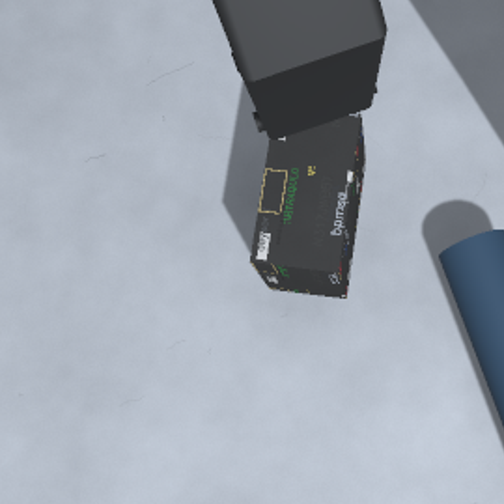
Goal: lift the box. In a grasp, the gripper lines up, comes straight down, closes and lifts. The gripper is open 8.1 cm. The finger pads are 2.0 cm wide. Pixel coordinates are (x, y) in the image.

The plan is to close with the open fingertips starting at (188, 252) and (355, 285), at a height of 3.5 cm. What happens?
It's held firmly, and lifts cleanly.
